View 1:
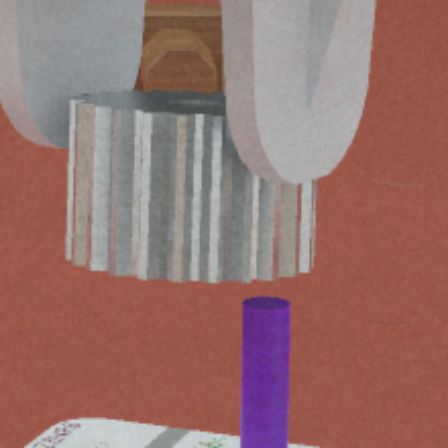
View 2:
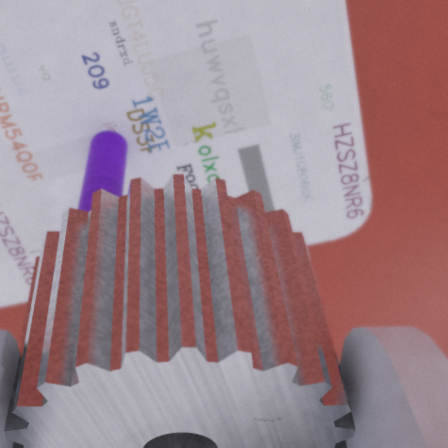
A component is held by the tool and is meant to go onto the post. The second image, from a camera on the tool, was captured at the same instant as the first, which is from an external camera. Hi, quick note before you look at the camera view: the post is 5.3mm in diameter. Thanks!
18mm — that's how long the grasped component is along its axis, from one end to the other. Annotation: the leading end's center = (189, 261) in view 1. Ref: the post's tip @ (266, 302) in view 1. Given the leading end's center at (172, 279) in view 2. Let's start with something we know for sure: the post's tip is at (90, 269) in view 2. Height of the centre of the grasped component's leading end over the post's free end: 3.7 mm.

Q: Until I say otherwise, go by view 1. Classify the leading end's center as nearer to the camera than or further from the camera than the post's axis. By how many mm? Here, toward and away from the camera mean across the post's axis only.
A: 3 mm further

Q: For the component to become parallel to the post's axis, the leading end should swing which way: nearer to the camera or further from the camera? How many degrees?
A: 5° further

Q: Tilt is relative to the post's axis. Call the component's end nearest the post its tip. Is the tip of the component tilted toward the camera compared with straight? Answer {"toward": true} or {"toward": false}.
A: {"toward": true}

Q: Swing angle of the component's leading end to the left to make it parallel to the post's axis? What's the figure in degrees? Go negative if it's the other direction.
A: -1
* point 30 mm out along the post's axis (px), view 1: (271, 33)
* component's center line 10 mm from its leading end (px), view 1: (191, 172)
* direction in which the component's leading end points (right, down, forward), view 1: [-0.03, 1.00, 0.07]
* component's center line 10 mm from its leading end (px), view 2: (176, 366)
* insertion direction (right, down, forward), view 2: [0.01, -0.56, 0.83]
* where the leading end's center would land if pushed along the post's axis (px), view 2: (172, 254)
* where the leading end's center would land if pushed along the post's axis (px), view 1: (188, 293)
